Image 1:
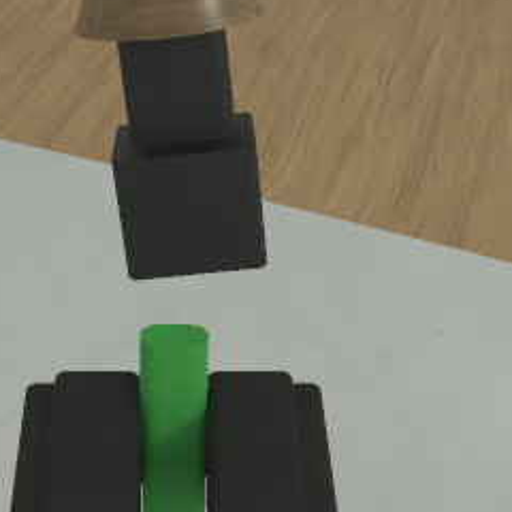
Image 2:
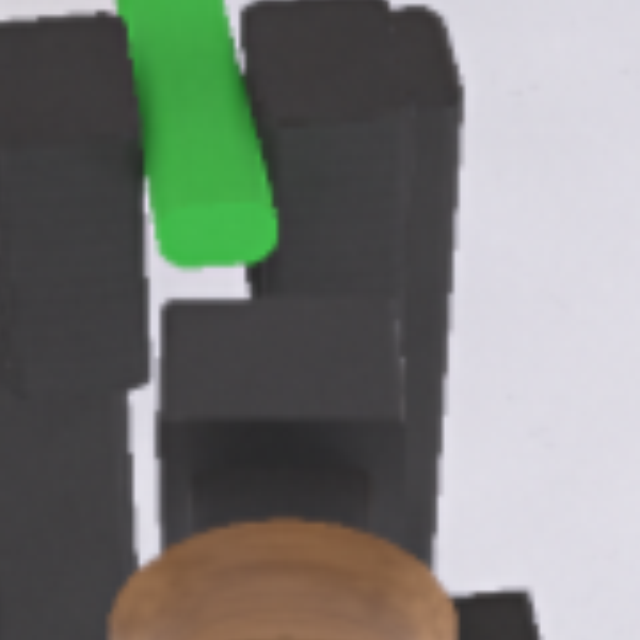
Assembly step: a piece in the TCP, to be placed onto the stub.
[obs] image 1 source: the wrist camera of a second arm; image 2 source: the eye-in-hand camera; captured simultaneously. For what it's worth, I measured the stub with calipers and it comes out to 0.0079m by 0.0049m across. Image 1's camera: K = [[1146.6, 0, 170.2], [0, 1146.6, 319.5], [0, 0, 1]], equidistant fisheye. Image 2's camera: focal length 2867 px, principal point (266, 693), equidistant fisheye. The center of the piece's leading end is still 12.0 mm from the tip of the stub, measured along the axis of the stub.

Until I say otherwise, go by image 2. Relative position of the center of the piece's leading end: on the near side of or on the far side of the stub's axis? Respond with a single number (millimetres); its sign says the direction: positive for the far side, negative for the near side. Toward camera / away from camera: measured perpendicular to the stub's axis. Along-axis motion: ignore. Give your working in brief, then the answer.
Image 2: leading end at (279, 371), stub at (217, 235)
Image 1: leading end at (197, 252), stub at (174, 335)
Let g be the gap along the axis, d the offset away from image 2's camera, and s the offset to the right in image 2
s ≈ 2.1 mm
In image 2 it looks 9.1 mm out along the axis: 0.56 g + 0.83 d - 0.01 s = 9.1
In image 1 it looks 8.9 mm out along the axis: 0.86 g - 0.51 d + 0.08 s = 8.9
Solving: g = 11.9 mm, d = 3.0 mm
Answer: +3.0

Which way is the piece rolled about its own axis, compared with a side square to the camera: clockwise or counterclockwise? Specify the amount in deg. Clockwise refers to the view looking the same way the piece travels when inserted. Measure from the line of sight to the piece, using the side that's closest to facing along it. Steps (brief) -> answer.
Across its leading end, its midline runs from (163, 373) to (396, 371)
Square to the camera, that would run from (163, 373) to (396, 370)
So it's rolled about 0°
Answer: 0°

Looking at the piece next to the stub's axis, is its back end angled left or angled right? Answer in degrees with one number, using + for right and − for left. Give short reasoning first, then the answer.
Leading end at (279, 371)
20 mm back along its center line: (282, 569)
If it were straight, that would be at (324, 578)
The difference has a component of 39.9 px left
At about 17.64 px/mm, that's 39.9 / 17.64 = 2.3 mm
Its back end leans asin(2.3 / 20) = 7° that way, so its leading end points right
Answer: -7

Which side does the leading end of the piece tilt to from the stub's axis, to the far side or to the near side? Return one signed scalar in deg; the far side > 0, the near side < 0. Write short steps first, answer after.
If it were straight, the piece would be seen about 37° from end-on
It's seen about 34° from end-on
Its back end leans 37 - 34 = 3° to the near side, so its leading end points to the far side
Answer: +3
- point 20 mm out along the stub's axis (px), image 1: (174, 173)
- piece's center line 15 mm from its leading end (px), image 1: (181, 120)
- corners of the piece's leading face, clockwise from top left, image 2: (160, 295), (397, 293), (394, 445), (166, 447)
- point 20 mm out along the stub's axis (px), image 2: (254, 419)
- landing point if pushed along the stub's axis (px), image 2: (256, 265)
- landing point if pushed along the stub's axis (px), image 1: (196, 347)

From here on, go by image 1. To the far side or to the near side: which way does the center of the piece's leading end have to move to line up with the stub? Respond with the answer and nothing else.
far side

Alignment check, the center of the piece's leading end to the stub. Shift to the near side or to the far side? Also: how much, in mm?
2.6 mm to the far side
